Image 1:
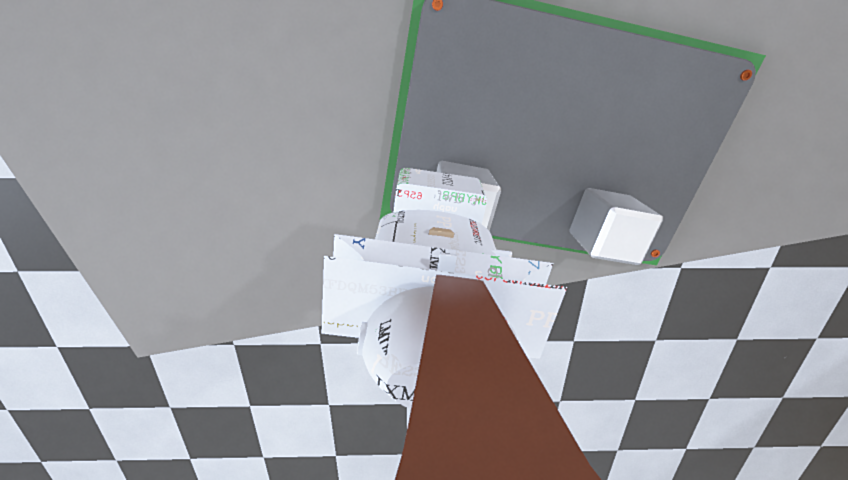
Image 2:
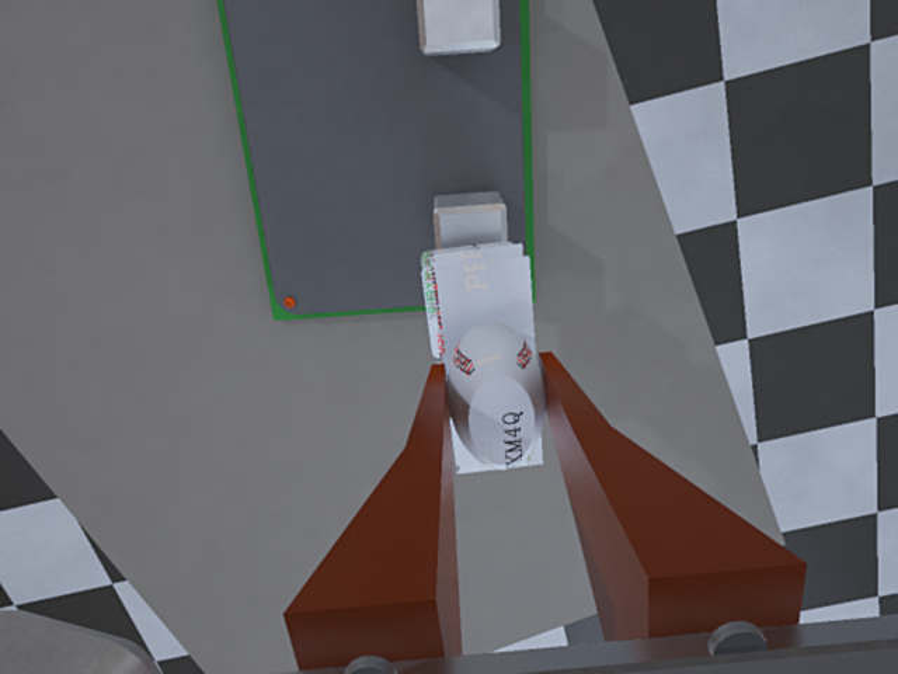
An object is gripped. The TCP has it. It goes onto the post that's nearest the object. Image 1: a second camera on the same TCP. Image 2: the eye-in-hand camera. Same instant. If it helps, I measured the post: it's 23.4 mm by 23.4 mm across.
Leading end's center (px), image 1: [434, 210]
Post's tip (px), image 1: [466, 211]
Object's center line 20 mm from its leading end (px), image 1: [435, 234]
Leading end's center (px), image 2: [471, 289]
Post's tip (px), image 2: [471, 243]
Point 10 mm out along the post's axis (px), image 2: [473, 250]
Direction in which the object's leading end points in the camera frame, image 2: [-0.04, -0.39, 0.92]
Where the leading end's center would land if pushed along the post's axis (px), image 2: [470, 283]
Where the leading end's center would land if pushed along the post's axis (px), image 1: [433, 203]
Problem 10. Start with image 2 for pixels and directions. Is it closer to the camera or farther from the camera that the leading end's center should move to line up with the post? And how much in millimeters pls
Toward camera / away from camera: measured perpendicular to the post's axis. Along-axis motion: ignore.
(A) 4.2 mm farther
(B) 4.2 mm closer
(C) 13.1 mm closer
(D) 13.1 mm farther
C
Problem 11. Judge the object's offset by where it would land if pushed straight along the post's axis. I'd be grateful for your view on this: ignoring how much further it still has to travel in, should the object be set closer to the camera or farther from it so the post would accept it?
closer
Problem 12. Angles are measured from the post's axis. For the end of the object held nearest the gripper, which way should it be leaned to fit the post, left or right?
left
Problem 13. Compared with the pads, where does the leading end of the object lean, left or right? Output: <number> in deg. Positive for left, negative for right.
1.6
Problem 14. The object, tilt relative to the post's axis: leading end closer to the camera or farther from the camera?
Closer
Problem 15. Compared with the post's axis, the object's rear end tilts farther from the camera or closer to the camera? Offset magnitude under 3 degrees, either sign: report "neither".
neither
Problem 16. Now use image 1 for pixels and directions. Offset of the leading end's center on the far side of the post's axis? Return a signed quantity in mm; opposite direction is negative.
-6.7
